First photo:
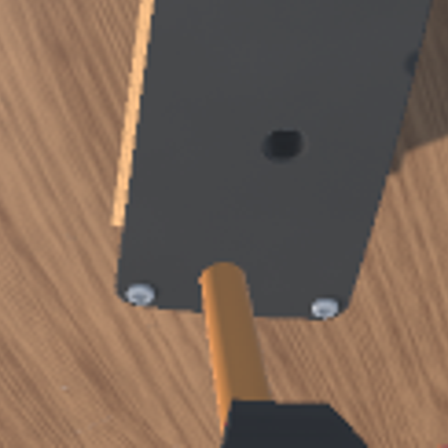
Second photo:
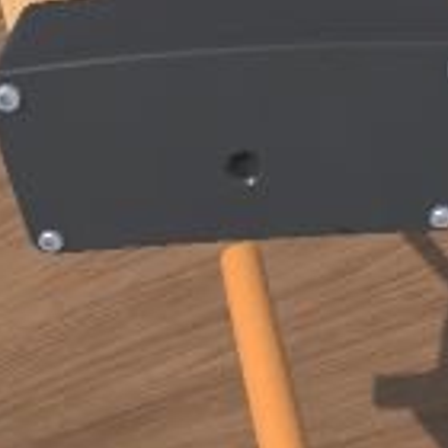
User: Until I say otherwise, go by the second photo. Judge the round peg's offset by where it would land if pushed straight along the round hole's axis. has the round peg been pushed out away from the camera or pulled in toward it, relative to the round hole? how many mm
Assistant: pulled in toward the camera, 12.3 mm
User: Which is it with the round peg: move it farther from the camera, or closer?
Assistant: Move it farther from the camera, 12.3 mm.
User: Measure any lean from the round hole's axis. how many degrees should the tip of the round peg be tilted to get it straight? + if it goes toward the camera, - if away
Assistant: -3°
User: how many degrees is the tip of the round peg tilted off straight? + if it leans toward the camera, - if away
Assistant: +3°
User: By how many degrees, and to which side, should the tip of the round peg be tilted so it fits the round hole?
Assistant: 9° to the right
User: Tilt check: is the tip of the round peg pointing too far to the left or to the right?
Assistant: left
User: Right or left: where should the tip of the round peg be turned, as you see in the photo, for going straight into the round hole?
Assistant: right
